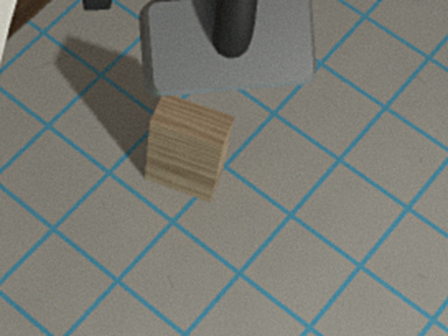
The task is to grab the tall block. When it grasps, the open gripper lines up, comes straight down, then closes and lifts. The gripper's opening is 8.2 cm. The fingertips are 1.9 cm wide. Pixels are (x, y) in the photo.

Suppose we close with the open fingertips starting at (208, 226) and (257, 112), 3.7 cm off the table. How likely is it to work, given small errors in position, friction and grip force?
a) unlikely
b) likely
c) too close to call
c
